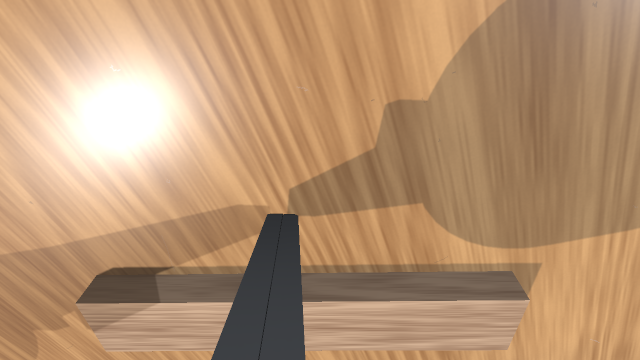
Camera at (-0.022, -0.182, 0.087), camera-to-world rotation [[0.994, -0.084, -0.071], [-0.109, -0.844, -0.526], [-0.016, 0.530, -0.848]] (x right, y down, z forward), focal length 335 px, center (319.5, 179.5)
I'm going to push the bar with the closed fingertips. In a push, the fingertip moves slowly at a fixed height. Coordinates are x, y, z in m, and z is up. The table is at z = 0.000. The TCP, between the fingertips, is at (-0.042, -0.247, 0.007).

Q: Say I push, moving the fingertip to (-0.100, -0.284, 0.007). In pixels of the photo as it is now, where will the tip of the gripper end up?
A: (148, 309)

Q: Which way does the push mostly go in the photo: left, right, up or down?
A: left

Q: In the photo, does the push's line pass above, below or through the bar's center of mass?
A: Above it

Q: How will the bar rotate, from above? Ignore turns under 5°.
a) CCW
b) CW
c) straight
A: a

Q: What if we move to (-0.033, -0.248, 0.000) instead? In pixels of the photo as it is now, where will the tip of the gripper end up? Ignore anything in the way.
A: (313, 210)
